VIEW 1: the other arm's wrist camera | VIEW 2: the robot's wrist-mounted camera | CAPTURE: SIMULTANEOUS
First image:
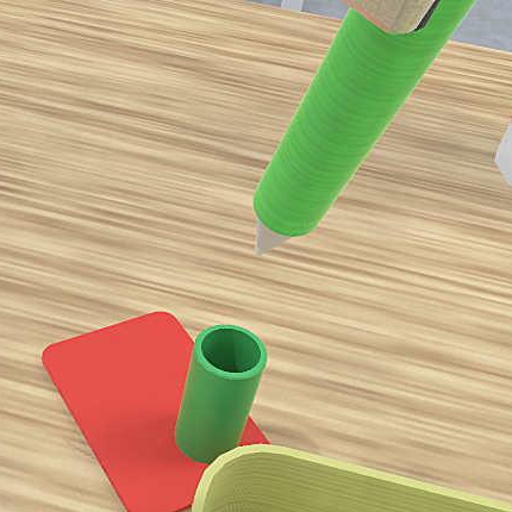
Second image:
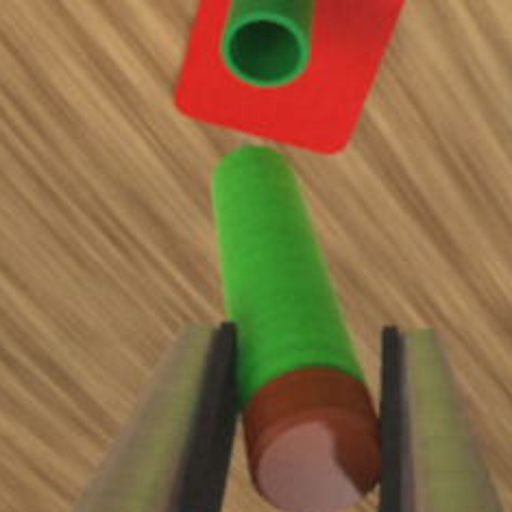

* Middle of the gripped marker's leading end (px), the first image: [258, 253]
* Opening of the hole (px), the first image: [230, 350]
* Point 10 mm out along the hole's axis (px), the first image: [237, 324]
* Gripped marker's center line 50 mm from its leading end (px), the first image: [340, 118]
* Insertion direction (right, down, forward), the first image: [-0.08, 0.66, 0.75]
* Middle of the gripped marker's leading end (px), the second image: [244, 144]
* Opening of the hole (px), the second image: [264, 51]
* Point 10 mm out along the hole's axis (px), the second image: [260, 75]
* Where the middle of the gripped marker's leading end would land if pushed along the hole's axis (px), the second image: [261, 52]
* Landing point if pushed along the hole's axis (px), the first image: [232, 347]

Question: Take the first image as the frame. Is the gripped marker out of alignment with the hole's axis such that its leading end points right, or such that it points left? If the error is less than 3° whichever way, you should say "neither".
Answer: Left

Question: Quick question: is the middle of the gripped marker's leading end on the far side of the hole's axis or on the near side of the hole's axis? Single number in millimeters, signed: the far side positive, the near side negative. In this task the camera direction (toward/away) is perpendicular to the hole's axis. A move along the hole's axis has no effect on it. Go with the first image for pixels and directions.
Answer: 0.9

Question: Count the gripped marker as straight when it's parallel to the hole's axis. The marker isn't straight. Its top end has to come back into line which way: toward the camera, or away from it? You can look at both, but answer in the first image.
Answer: away

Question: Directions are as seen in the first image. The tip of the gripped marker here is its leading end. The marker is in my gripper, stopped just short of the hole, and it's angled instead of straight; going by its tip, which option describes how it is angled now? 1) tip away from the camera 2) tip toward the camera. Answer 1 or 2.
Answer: 1

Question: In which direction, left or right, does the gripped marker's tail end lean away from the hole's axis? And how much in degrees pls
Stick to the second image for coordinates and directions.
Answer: Right, 8°

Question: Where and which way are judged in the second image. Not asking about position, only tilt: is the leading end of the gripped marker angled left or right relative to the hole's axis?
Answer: Left
